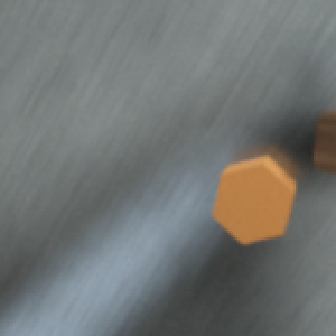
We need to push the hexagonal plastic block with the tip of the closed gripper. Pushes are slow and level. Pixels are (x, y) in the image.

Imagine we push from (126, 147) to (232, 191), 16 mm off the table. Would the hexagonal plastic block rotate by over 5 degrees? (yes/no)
no
